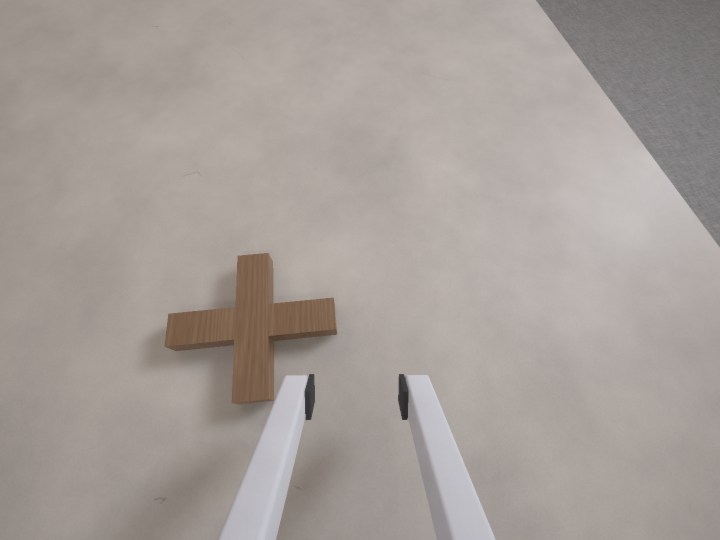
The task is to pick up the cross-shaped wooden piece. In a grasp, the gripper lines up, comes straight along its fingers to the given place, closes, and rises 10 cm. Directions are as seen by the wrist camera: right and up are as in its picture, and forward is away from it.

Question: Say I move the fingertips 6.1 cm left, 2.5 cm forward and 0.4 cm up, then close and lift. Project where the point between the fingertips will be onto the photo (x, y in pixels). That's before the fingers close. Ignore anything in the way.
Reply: [244, 365]

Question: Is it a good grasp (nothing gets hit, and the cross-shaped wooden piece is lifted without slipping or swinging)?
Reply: Yes.

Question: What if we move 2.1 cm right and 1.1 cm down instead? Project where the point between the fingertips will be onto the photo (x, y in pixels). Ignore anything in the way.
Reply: [400, 410]

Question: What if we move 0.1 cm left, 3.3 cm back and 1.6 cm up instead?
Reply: [353, 373]
